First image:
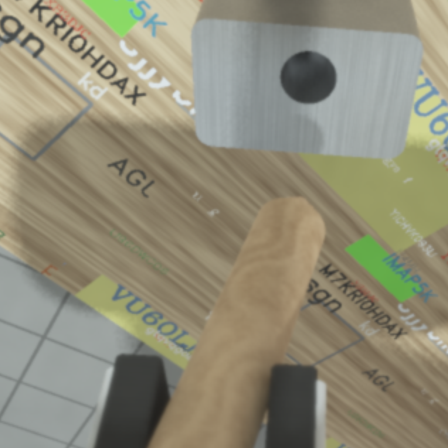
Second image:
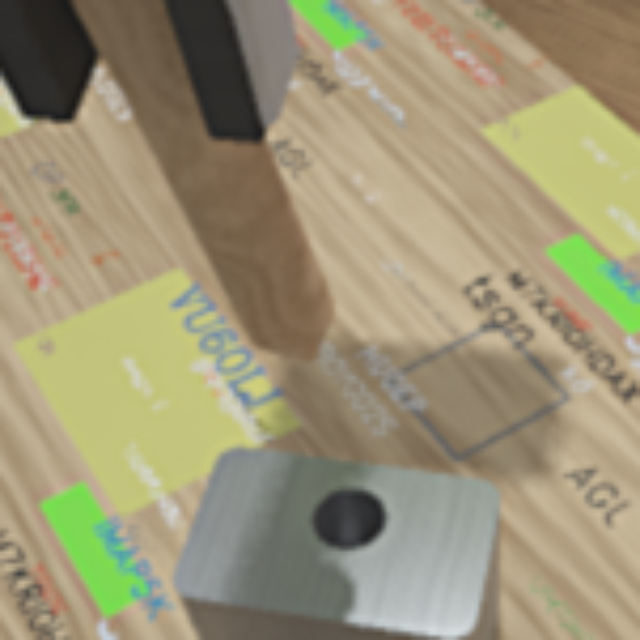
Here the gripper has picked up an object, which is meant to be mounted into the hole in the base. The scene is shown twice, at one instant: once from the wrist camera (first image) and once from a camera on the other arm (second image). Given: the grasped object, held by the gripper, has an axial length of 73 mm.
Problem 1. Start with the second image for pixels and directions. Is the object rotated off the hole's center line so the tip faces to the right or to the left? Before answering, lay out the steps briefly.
Tip at [309, 357]
50 mm back along its center line: [185, 92]
If it were straight, that would be at [257, 89]
The difference has a component of 72.5 px to the left
At about 7.6 px/mm, that's 72.5 / 7.6 = 9.5 mm
Its back end leans asin(9.5 / 50) = 11° that way, so its tip points to the right
Final answer: right

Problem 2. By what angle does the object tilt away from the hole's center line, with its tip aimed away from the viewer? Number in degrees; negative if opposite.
-4

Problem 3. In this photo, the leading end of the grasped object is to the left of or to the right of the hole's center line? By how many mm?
1.9 mm left

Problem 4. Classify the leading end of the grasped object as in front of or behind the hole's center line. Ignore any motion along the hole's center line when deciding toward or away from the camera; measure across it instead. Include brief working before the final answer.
The second image: tip at [309, 357], hole at [349, 518]
The first image: tip at [300, 202], hole at [308, 78]
Let g be the gap along the axis, d the offset away from the second image's camera, and s the offset to the right in the second image
s ≈ -1.9 mm
In the second image it looks 27.8 mm out along the axis: 0.59 g + 0.81 d + 0.01 s = 27.8
In the first image it looks 27.3 mm out along the axis: 0.44 g - 0.84 d - 0.32 s = 27.3
Solving: g = 52.8 mm, d = -4.1 mm
Final answer: in front
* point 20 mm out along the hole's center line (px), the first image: [306, 113]
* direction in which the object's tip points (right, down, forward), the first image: [0.23, -0.66, 0.72]
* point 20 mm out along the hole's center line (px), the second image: [338, 459]
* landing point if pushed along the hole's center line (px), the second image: [343, 535]
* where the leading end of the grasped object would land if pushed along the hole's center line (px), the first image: [306, 92]

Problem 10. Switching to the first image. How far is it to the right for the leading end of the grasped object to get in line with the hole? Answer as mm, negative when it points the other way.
0.3
